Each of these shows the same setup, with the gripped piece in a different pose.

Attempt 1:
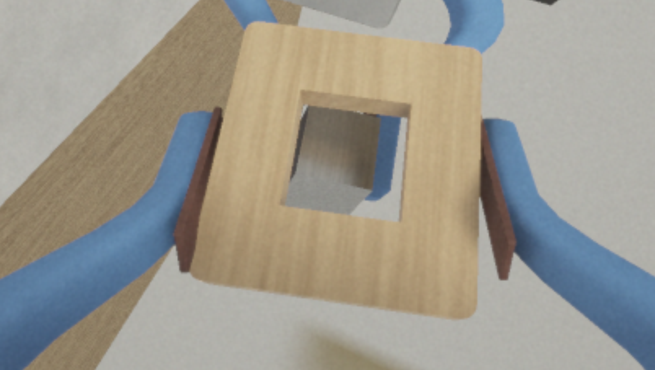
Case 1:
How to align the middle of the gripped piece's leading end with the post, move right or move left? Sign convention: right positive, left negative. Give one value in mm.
1
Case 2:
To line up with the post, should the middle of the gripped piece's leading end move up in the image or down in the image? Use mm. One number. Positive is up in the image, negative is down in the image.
7
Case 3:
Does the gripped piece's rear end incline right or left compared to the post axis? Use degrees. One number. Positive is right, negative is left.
-15
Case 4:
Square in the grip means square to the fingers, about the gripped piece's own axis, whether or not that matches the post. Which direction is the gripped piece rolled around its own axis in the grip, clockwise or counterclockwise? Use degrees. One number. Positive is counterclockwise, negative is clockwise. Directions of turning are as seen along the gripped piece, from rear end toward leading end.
-6
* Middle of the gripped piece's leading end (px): [347, 164]
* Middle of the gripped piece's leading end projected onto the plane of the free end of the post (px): [336, 178]

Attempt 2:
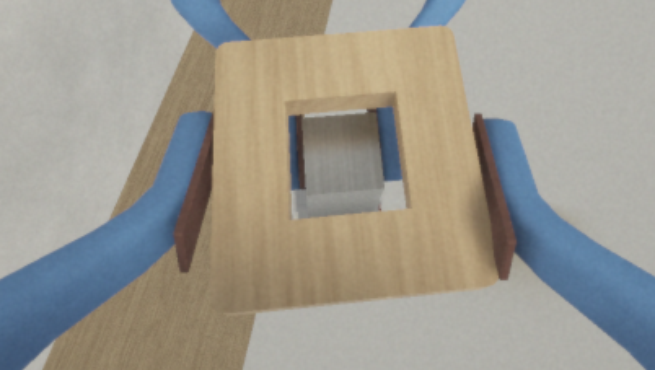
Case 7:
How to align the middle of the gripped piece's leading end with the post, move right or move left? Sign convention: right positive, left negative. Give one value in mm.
0
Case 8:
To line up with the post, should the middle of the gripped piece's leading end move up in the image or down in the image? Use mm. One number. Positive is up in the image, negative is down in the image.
5
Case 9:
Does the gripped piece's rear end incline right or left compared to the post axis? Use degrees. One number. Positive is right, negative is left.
-2
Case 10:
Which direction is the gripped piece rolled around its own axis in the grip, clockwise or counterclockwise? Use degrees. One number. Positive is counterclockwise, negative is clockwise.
6
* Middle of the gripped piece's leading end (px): [345, 164]
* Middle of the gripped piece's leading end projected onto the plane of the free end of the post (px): [343, 176]

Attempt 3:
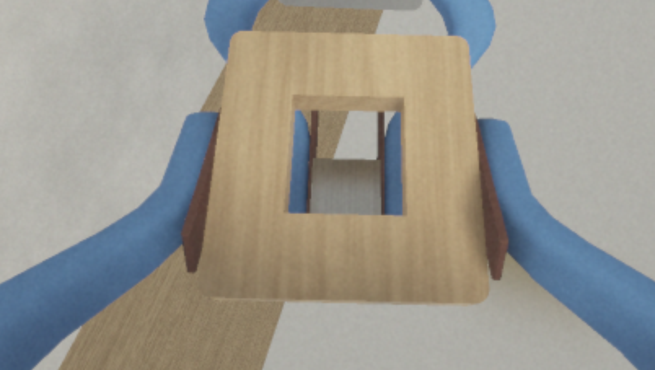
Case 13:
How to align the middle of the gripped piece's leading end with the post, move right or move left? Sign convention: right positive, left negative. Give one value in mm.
0
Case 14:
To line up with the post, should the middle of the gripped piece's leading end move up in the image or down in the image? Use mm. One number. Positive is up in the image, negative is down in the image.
0
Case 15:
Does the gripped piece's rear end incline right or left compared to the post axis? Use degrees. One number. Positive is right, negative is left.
0
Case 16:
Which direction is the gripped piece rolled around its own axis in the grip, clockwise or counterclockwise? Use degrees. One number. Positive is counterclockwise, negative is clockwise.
0
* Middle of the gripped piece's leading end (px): [346, 164]
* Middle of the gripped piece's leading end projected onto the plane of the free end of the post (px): [345, 194]

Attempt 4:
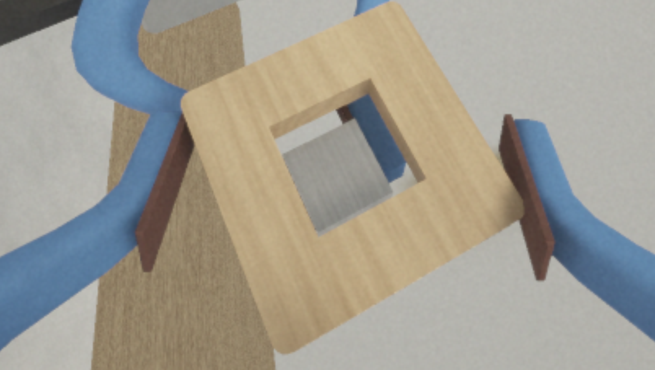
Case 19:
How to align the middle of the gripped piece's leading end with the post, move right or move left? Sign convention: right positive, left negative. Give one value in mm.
-2
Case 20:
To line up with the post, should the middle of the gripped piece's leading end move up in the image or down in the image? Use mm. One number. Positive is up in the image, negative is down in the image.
-1
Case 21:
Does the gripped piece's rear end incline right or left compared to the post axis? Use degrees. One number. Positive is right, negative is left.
0
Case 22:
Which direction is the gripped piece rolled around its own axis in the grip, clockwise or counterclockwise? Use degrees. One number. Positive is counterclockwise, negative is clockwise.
28
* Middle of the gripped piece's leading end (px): [345, 164]
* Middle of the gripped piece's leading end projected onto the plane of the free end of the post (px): [345, 167]

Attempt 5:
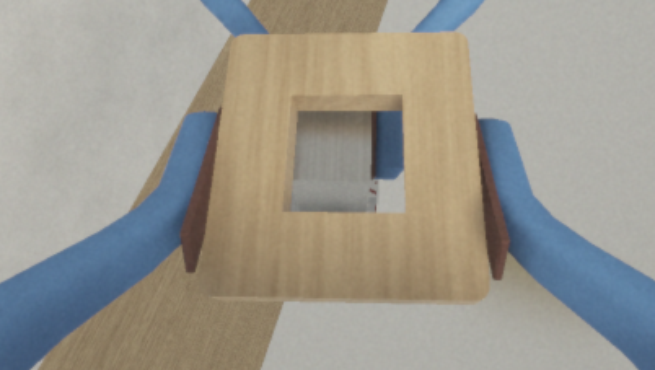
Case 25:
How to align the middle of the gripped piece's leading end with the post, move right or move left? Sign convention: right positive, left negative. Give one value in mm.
-3
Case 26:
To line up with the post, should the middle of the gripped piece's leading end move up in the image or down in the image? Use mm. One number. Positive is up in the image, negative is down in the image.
6
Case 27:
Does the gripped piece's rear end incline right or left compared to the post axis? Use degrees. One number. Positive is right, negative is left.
-5
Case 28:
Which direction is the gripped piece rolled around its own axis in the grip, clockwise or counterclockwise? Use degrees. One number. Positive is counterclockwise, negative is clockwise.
0
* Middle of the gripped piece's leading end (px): [348, 163]
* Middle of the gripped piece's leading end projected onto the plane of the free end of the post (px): [348, 170]

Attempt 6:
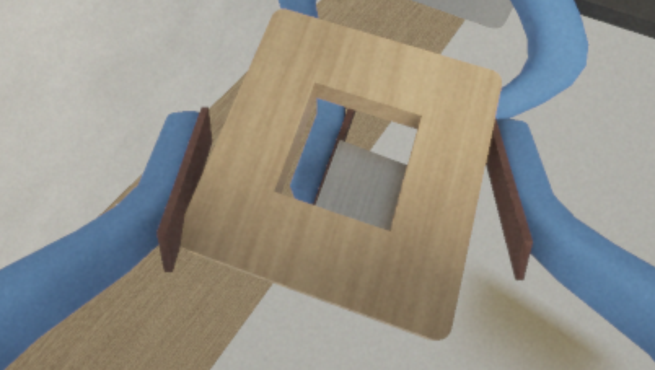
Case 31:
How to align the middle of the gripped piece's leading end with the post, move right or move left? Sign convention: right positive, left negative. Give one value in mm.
3
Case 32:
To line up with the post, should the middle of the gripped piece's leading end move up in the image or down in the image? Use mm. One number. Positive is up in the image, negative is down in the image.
-3
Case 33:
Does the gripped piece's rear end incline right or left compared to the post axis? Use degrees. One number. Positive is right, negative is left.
-2
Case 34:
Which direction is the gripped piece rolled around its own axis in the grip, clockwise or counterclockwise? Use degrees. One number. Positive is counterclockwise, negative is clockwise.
-17
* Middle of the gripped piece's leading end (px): [349, 164]
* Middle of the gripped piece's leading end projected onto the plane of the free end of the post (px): [347, 175]

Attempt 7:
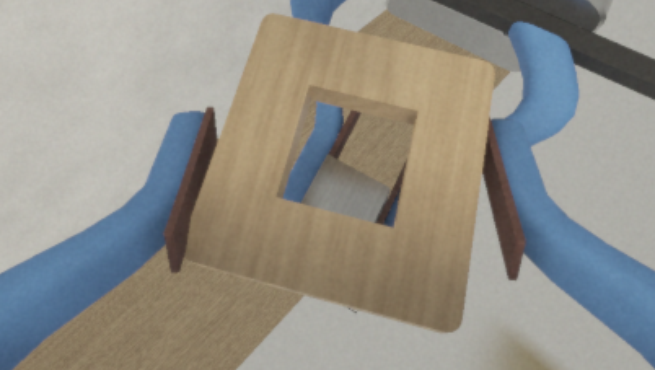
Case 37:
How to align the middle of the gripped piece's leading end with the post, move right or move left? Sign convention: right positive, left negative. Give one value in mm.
-1
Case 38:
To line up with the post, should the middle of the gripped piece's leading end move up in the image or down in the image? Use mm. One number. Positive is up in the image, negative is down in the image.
-2
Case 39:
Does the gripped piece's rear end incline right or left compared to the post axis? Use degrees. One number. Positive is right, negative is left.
0
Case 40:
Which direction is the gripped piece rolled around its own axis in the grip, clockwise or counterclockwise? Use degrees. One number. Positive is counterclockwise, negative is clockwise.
-13
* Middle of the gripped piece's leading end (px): [349, 164]
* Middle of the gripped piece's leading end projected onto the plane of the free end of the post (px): [347, 192]

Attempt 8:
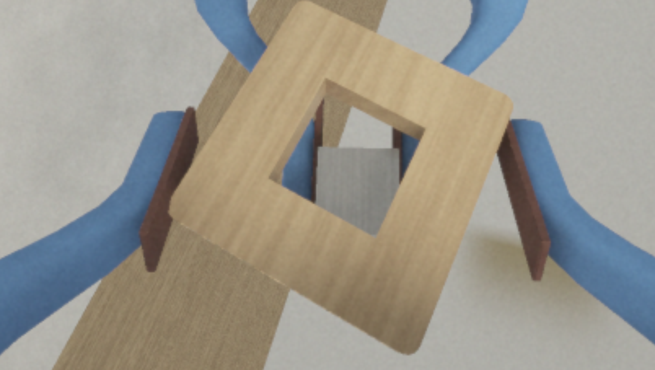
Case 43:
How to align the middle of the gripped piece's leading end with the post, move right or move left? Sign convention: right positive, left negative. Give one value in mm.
2
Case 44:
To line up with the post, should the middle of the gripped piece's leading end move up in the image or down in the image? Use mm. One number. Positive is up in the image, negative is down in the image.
-4
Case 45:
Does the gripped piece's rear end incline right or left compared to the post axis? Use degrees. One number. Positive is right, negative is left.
1
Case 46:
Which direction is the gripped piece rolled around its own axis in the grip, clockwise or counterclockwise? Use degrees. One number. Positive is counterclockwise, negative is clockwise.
-26
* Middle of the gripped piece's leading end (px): [348, 164]
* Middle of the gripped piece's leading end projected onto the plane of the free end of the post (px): [347, 168]
